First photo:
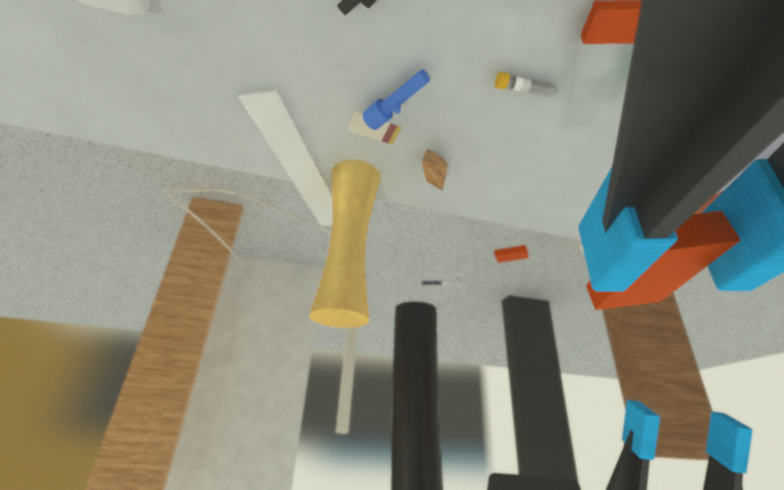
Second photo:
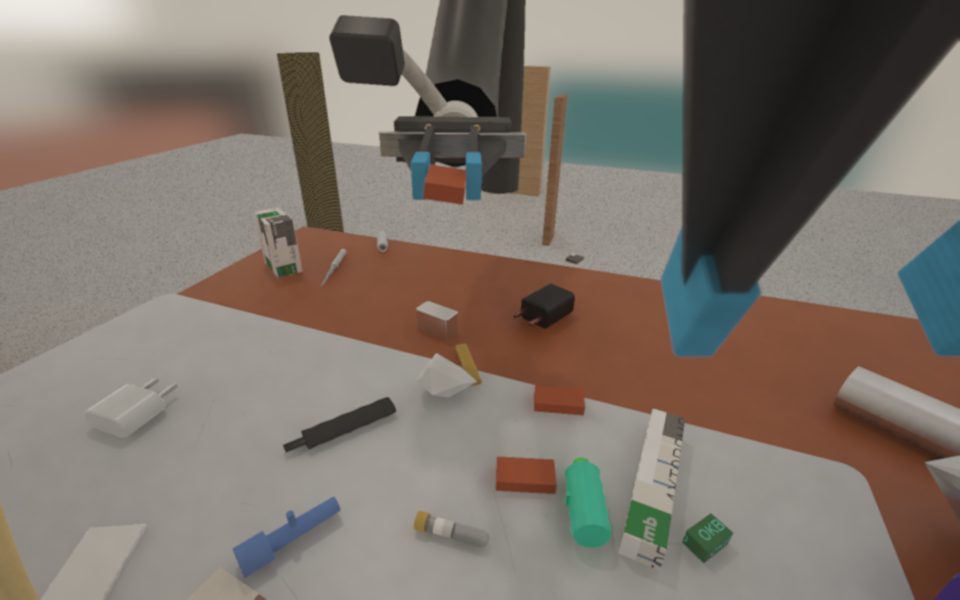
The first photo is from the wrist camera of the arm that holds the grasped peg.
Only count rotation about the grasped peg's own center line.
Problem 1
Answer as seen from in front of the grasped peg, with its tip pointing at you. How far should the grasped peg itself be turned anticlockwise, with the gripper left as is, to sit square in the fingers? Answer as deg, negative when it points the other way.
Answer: +8
